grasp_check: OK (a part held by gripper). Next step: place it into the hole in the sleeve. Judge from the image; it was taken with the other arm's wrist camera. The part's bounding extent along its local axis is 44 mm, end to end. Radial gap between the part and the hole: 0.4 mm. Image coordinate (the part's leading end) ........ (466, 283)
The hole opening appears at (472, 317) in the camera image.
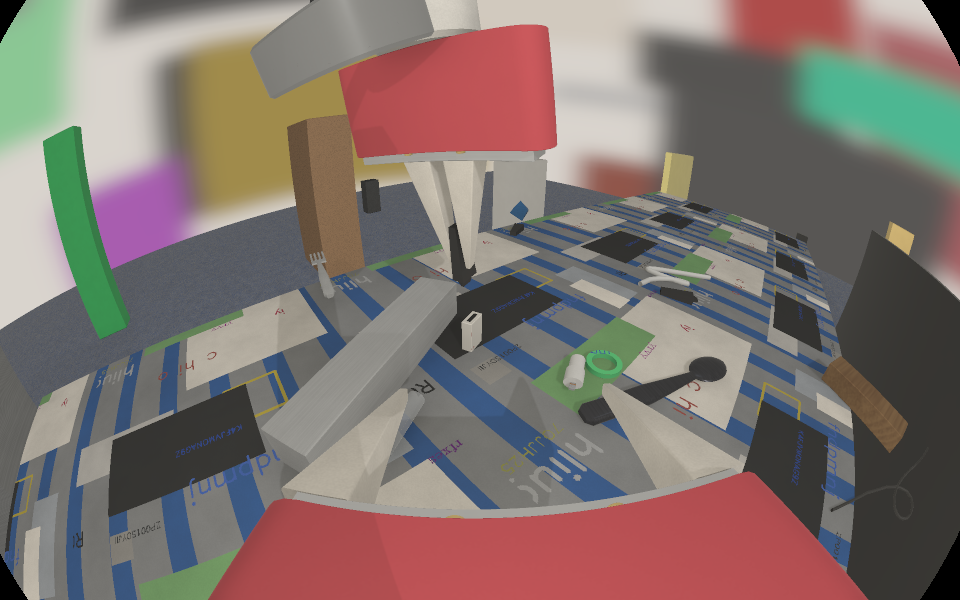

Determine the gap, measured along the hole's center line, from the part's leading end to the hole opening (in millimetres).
25.8 mm

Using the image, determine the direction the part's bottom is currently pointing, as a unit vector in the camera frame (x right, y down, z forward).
[0.12, 0.79, 0.59]

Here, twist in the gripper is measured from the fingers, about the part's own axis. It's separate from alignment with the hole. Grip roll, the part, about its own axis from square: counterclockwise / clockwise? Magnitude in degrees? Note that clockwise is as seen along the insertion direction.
Hard to tell from this view: somewhere between 26.0° clockwise and 3.0° counterclockwise. A closer look or another angle would help.

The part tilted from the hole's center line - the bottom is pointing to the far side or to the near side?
far side

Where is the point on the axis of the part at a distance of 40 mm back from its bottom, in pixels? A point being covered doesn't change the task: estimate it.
(457, 230)

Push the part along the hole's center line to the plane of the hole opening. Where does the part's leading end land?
(466, 315)

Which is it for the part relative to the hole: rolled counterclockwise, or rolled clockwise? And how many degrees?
Hard to tell from this view: probably between 31.0° clockwise and 2.0° clockwise. A closer look or another angle would help.

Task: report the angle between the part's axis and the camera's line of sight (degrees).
56.2°

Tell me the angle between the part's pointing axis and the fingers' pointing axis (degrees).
0.0°

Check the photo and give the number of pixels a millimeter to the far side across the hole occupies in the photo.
0.8

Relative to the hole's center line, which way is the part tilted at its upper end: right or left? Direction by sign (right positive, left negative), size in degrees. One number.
-7.6

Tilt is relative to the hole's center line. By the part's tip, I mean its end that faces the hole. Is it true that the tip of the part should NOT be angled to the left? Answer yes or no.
no

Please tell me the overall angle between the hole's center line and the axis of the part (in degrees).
10.4°

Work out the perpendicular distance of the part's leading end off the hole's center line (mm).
4.6 mm
